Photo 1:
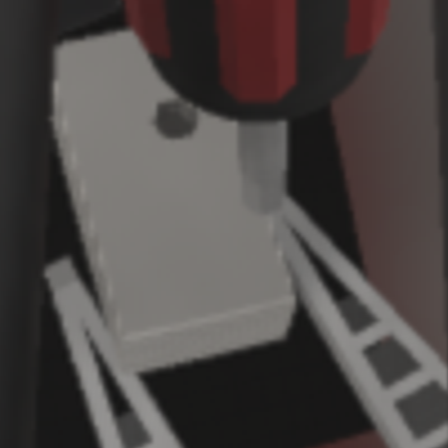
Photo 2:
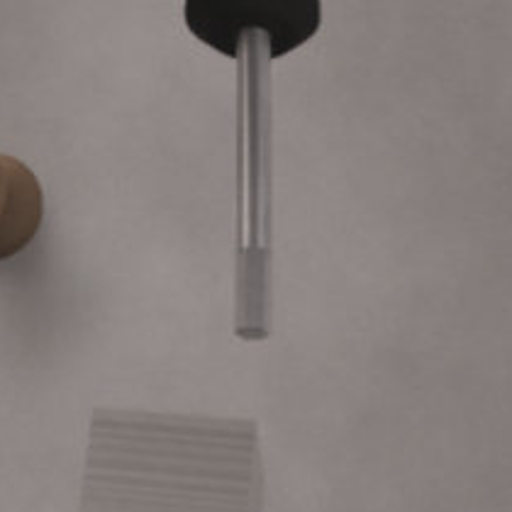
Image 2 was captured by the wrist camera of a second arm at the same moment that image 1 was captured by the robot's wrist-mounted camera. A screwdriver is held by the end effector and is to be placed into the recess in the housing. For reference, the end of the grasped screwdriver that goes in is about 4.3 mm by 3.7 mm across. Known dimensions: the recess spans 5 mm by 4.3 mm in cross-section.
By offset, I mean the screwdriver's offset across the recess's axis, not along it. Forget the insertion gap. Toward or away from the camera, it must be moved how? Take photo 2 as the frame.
Away from the camera

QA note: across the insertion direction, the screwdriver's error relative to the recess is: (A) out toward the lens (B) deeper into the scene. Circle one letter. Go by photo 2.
A

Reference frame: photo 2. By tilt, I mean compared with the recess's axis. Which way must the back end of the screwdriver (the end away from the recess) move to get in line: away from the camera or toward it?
Toward it

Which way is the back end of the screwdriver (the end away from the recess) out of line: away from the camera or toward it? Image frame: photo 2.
Away from the camera
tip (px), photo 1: (264, 196)
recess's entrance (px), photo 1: (175, 118)
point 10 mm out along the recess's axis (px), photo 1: (178, 84)
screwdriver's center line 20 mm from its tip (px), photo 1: (261, 125)
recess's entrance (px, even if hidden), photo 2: (212, 452)
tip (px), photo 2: (252, 335)
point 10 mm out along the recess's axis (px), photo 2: (220, 375)
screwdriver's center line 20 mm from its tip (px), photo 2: (254, 178)
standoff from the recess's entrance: 11 mm
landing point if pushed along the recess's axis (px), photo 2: (243, 432)
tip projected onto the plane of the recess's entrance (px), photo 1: (256, 229)
